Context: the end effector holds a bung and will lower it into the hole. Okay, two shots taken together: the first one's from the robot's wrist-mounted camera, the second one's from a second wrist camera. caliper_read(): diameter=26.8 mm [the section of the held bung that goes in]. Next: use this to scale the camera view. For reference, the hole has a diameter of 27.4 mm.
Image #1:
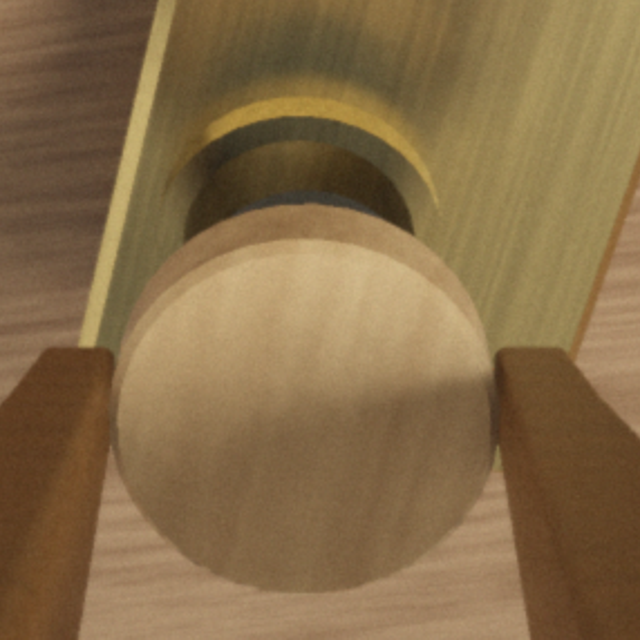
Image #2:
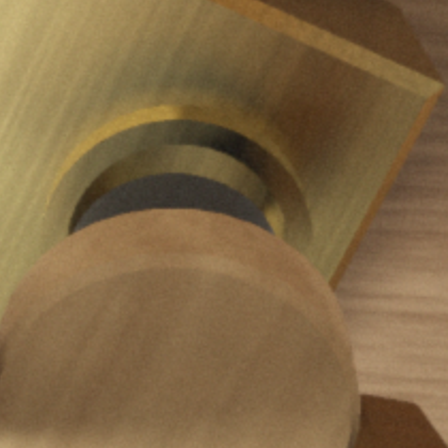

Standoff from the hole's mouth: 7.8 mm
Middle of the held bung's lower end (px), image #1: [305, 295]
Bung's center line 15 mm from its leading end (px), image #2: [173, 351]

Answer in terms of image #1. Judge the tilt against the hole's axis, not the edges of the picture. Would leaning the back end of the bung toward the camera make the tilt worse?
Yes
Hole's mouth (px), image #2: [177, 248]
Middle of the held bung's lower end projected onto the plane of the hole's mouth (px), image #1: [305, 255]
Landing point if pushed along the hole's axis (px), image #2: [173, 236]
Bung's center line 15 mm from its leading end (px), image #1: [304, 367]
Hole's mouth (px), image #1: [298, 244]

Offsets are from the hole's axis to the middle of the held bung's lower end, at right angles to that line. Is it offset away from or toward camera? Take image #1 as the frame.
Away

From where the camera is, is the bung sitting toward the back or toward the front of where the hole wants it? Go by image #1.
back
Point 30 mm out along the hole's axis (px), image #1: [297, 418]
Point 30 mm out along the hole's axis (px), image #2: [181, 389]
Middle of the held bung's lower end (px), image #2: [173, 267]

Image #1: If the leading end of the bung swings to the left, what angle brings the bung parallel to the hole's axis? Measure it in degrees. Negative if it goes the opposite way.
+0.5

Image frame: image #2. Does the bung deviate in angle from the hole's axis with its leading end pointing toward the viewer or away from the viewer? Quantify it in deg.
6.8° toward

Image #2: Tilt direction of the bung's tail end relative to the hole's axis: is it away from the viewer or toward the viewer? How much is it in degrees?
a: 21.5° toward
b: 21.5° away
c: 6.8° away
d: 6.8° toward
c
